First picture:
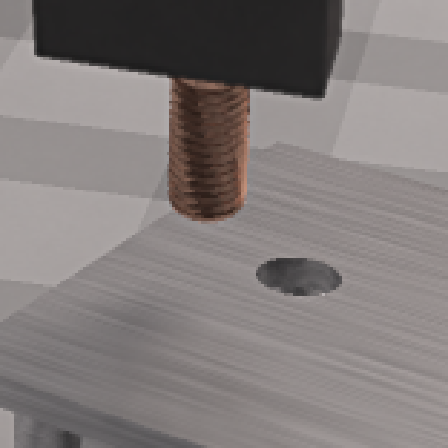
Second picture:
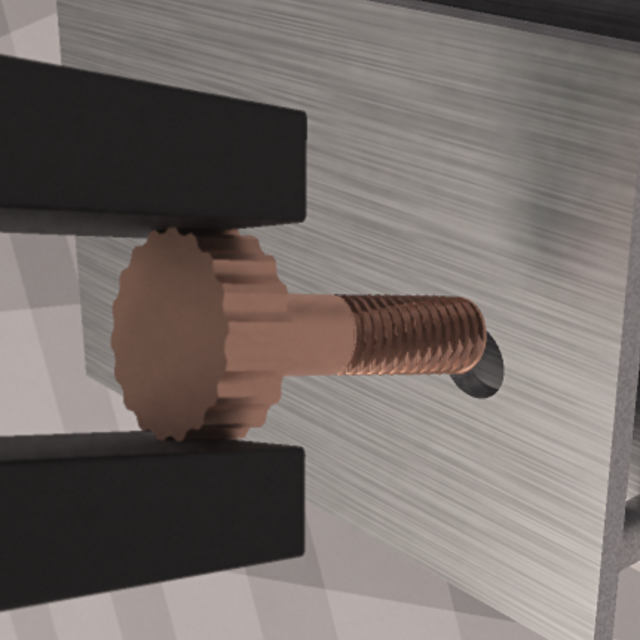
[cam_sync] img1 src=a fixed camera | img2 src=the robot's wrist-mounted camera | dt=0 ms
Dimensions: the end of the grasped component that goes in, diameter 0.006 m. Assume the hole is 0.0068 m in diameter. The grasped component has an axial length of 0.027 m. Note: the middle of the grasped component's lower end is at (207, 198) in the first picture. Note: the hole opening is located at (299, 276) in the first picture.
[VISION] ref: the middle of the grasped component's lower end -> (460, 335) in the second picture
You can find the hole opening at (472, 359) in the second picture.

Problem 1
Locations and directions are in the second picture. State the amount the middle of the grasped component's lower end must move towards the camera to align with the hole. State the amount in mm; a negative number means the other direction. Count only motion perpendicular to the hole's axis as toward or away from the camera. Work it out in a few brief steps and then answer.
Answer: The second picture: leading end at (460, 335), hole at (472, 359)
The first picture: leading end at (207, 198), hole at (299, 276)
Let g be the gap along the axis, d the offset away from the second picture's camera, and s the offset downward in the second picture
s ≈ -2.2 mm
In the second picture it looks 0.1 mm out along the axis: 0.74 g + 0.68 d + 0.01 s = 0.1
In the first picture it looks -7.5 mm across the axis (right is positive): 0.99 d - 0.17 s = -7.5
Solving: g = 7.5 mm, d = -8.0 mm
Final answer: -8.0
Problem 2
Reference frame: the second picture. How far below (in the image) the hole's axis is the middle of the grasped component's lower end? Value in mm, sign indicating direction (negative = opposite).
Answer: -2.2
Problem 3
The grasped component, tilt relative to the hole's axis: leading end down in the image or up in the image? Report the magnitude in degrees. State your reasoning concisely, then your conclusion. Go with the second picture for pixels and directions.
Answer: Leading end at (460, 335)
20 mm back along its center line: (247, 334)
If it were straight, that would be at (258, 417)
The difference has a component of 80.6 px up in the image
At about 14.47 px/mm, that's 80.6 / 14.47 = 5.6 mm
Its rear end leans asin(5.6 / 20) = 16° that way, so its leading end points down in the image
Final answer: Down, 16°
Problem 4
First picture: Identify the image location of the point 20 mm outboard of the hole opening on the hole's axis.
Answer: (322, 33)
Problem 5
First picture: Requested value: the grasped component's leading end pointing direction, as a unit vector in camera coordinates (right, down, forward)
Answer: [-0.02, 0.68, 0.73]
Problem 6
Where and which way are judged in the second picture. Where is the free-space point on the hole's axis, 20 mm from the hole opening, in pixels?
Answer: (289, 437)
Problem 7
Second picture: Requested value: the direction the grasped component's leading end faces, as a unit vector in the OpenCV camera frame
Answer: [0.85, -0.02, 0.52]
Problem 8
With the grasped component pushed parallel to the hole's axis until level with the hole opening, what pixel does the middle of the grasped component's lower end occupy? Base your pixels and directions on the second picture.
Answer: (526, 307)
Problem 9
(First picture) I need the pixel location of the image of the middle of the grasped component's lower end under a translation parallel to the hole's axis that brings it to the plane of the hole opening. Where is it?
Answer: (200, 286)
